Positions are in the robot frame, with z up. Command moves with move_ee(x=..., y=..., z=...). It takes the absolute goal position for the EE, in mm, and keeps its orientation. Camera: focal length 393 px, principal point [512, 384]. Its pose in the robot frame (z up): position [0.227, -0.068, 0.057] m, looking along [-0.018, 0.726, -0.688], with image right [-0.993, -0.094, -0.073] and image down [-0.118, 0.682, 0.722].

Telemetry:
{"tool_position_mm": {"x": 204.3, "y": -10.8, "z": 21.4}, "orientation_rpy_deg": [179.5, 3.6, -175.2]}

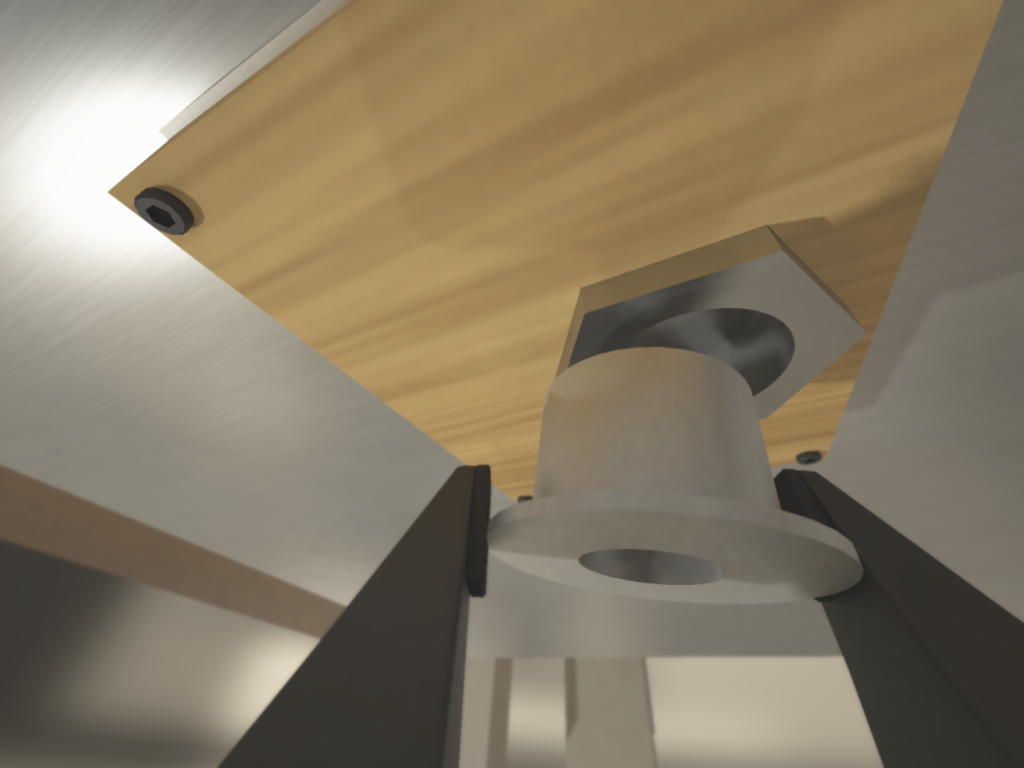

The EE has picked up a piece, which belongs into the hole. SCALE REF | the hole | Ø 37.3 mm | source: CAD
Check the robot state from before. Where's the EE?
{"x": 204.3, "y": -10.8, "z": 21.4}
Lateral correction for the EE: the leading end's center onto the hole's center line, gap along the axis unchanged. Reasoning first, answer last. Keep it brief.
Now at {"x": 204.3, "y": -10.8, "z": 21.4}
Move by {"x": -13.5, "y": 2.0, "z": -1.3}
x: 204.3 - 13.5 = 190.8
y: -10.8 + 2.0 = -8.8
z: 21.4 - 1.3 = 20.1
Answer: move_ee(x=190.8, y=-8.8, z=20.1)
